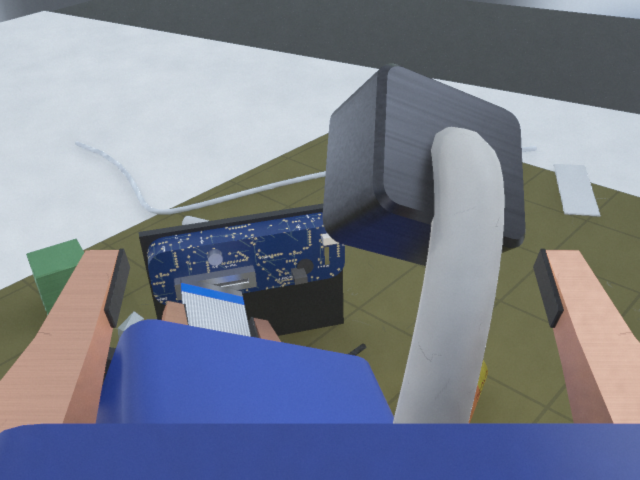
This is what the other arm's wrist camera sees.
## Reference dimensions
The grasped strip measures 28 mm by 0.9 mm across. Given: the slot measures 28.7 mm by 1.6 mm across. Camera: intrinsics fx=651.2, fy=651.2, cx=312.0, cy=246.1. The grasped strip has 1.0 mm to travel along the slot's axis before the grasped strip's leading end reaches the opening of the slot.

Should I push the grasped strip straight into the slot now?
Not yet. Twist the grasped strip 27° counterclockwise, as seen from its rear end. Shift the grasped strip 0.002 m right and 0.001 m to the far side. Then slide it straight in.
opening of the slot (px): (216, 285)
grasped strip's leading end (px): (211, 285)
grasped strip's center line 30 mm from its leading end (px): (217, 328)
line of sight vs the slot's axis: 36°
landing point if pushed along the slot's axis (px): (211, 284)
